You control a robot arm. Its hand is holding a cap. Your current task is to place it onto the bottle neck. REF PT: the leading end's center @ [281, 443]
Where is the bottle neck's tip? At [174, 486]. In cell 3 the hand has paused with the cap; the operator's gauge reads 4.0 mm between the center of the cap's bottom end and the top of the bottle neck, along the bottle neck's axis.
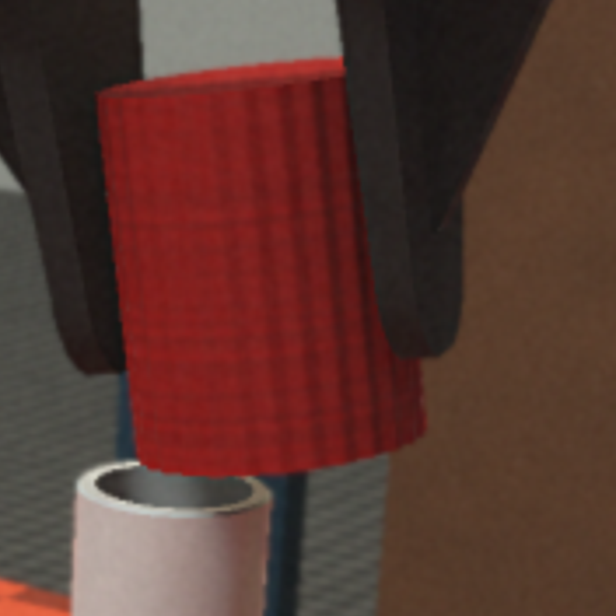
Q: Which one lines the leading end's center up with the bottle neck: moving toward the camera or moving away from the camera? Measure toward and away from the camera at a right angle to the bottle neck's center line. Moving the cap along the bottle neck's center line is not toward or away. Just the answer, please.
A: away
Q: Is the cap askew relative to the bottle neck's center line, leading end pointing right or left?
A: right
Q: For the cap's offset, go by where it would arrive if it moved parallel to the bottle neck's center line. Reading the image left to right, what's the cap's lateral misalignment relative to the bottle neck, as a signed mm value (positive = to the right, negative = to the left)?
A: +7.2 mm
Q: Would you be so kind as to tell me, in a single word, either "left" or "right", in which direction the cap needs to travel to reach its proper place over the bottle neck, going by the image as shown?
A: left
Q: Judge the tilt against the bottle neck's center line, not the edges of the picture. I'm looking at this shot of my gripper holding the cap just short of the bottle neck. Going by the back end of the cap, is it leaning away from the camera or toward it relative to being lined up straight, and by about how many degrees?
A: Away from the camera, 3.0°
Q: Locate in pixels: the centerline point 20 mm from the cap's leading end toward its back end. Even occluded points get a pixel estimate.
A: [251, 143]
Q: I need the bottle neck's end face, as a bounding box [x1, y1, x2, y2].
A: [76, 460, 271, 513]
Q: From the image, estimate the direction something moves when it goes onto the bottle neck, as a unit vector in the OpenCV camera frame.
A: [-0.05, 0.93, 0.37]
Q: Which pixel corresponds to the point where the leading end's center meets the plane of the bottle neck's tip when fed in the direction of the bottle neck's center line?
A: [278, 499]
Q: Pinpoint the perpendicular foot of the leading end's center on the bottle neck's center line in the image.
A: [177, 429]
